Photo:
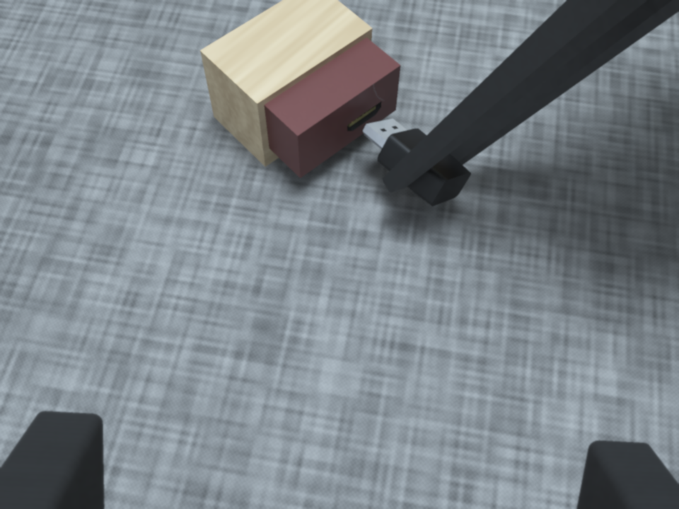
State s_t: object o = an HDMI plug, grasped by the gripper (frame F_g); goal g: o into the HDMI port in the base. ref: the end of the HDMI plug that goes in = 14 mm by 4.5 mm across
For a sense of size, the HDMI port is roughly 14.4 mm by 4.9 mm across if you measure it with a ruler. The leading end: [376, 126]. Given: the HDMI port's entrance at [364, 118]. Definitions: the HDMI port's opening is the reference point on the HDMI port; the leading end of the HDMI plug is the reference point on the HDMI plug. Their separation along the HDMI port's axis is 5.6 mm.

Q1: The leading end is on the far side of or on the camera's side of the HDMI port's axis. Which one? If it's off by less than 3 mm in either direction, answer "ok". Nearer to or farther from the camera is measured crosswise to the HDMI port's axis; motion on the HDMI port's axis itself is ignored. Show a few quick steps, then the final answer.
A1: Leading end at [376, 126], HDMI port at [364, 118]
Gap along the axis ≈ 5.6 mm
Pushed straight in, it lands at [364, 116]
Its miss has a component of 1.5 px towards the camera
Scale that way ≈ 1.46 px/mm
Offset = 1.5 / 1.46 = 1.0 mm
Final answer: ok
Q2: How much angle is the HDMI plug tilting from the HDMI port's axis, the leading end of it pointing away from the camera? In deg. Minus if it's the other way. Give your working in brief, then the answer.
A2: If it were straight, the HDMI plug would be seen about 64° from end-on
It's seen about 65° from end-on
Its rear end leans 65 - 64 = 1° away from the camera, so its leading end points towards the camera
Final answer: -1
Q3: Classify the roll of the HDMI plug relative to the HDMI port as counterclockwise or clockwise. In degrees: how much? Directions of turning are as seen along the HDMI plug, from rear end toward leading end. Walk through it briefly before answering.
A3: Across its leading end, its midline runs from [373, 132] to [379, 120]
Matched to the HDMI port, that would run from [375, 131] to [376, 122]
So it's rolled about 32° clockwise
Final answer: 32° clockwise
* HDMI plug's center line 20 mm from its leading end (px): [423, 165]
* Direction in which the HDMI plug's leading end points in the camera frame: [-0.68, -0.64, 0.36]
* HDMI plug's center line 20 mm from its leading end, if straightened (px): [422, 166]
